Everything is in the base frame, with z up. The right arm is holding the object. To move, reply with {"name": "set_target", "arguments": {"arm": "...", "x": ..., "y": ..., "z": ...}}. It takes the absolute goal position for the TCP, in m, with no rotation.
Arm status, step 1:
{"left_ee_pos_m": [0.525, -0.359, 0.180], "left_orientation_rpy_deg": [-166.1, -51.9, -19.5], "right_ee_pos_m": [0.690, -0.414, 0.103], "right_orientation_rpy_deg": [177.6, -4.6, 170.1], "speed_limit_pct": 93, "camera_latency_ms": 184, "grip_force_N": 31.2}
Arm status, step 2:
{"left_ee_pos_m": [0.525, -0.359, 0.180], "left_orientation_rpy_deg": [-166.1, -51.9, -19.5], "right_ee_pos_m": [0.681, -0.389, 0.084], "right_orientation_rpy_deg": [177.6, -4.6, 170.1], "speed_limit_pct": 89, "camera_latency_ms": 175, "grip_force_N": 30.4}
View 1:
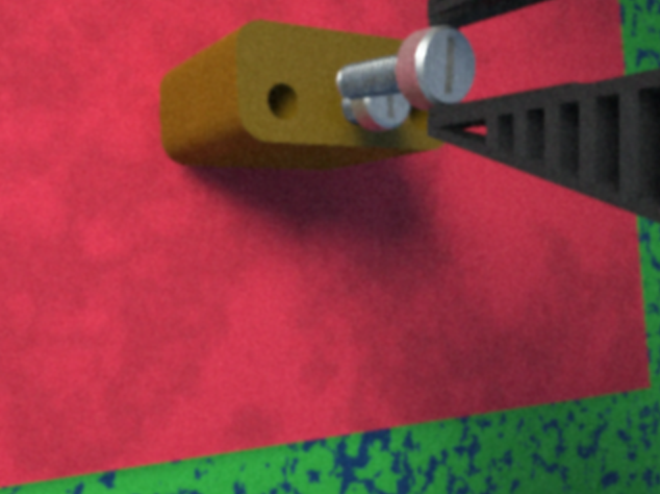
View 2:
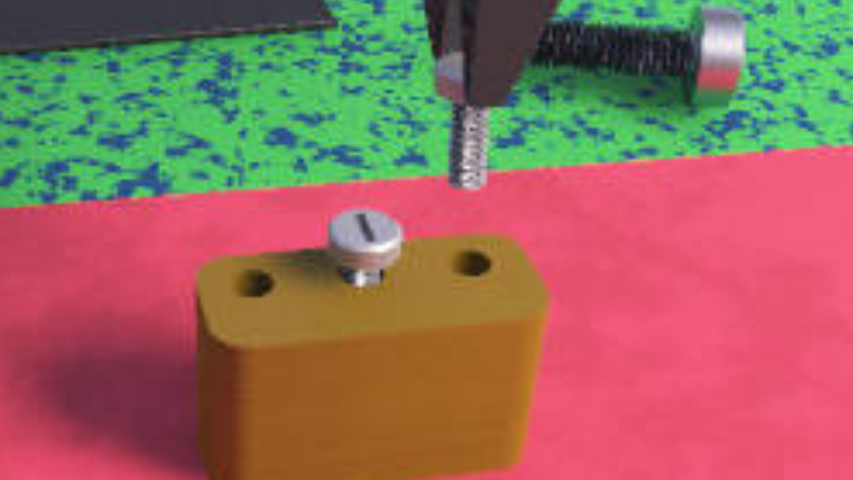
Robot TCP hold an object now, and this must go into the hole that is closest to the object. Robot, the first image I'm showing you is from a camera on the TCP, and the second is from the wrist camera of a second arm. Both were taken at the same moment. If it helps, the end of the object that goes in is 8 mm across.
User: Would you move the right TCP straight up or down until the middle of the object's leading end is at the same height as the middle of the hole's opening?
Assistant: {"name": "set_target", "arguments": {"arm": "right", "x": 0.681, "y": -0.389, "z": 0.064}}
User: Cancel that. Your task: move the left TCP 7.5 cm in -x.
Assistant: {"name": "set_target", "arguments": {"arm": "left", "x": 0.450, "y": -0.359, "z": 0.180}}
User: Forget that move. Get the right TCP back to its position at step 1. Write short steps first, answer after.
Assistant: Now at [0.681, -0.389, 0.084]
Move by [0.009, -0.025, 0.019]
x: 0.681 + 0.009 = 0.690
y: -0.389 - 0.025 = -0.414
z: 0.084 + 0.019 = 0.103
=> {"name": "set_target", "arguments": {"arm": "right", "x": 0.690, "y": -0.414, "z": 0.103}}
